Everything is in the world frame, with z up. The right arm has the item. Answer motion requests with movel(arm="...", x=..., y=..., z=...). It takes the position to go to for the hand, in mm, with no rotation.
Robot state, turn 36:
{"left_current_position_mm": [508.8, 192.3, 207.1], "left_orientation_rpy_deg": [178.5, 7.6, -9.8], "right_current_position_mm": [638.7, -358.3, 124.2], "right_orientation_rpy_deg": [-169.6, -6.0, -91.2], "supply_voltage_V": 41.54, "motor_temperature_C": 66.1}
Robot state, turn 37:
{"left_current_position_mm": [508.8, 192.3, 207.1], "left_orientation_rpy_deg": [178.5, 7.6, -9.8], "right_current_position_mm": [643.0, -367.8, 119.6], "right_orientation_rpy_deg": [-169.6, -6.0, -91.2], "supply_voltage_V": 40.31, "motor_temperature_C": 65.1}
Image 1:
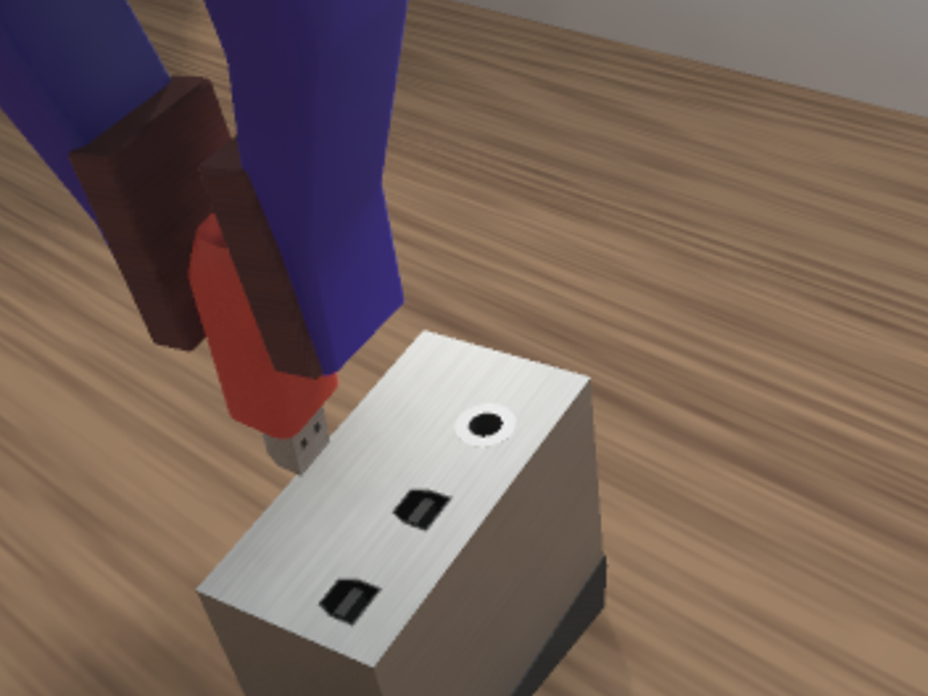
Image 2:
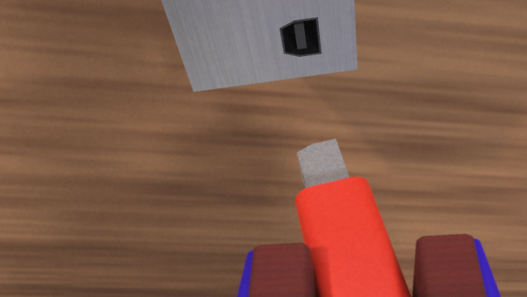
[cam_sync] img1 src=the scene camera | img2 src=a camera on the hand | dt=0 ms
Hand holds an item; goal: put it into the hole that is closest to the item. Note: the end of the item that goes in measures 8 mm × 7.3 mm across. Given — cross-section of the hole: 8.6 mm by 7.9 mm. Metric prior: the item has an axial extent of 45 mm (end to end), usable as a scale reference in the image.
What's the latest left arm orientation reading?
[178.5, 7.6, -9.8]
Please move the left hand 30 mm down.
movel(arm="left", x=508.8, y=192.3, z=177.1)
